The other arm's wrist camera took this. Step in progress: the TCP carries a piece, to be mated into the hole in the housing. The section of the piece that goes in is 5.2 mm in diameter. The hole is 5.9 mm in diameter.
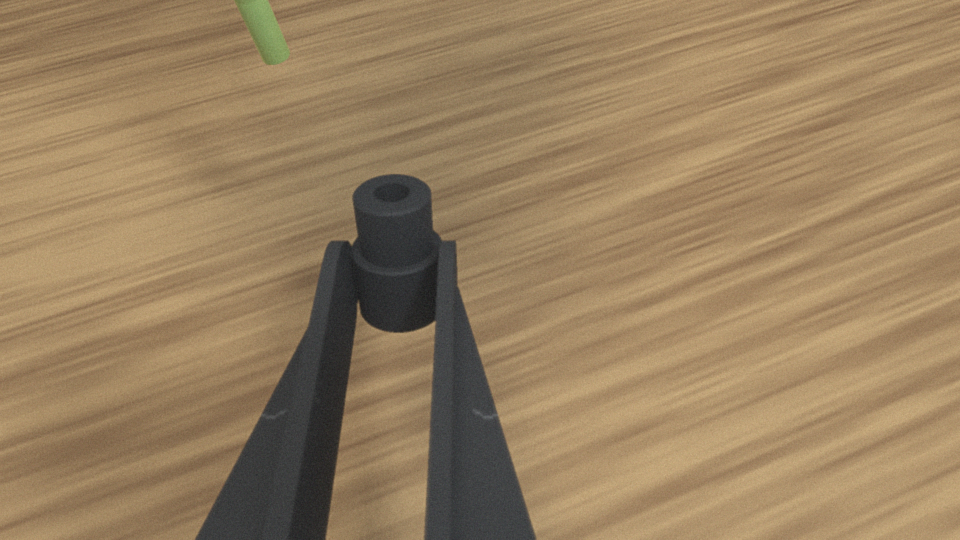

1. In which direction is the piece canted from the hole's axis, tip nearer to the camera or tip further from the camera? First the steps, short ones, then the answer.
If it were straight, the piece would be seen about 71° from end-on
It's seen about 60° from end-on
Its back end leans 71 - 60 = 11° nearer to the camera, so its tip points further from the camera
Final answer: further
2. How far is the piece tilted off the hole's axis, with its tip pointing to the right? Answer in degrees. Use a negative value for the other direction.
11
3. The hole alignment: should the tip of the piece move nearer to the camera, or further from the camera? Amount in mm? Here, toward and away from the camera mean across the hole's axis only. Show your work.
Tip at (276, 56), hole at (391, 192)
Gap along the axis ≈ 12.7 mm
Pushed straight in, it lands at (289, 121)
Its miss has a component of 81.1 px further from the camera
Scale that way ≈ 2.63 px/mm
Offset = 81.1 / 2.63 = 30.8 mm
Final answer: nearer, 30.8 mm
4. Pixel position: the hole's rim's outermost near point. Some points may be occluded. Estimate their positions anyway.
(394, 201)
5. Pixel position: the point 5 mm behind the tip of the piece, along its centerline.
(265, 32)
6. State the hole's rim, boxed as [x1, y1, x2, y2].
[373, 183, 410, 202]
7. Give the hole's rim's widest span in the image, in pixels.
37 px
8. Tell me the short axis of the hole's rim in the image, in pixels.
19 px
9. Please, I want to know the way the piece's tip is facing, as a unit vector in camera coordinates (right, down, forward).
[0.14, 0.60, 0.79]
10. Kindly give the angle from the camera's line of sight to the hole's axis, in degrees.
59°
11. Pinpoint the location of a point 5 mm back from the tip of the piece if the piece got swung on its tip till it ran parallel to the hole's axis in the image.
(271, 28)
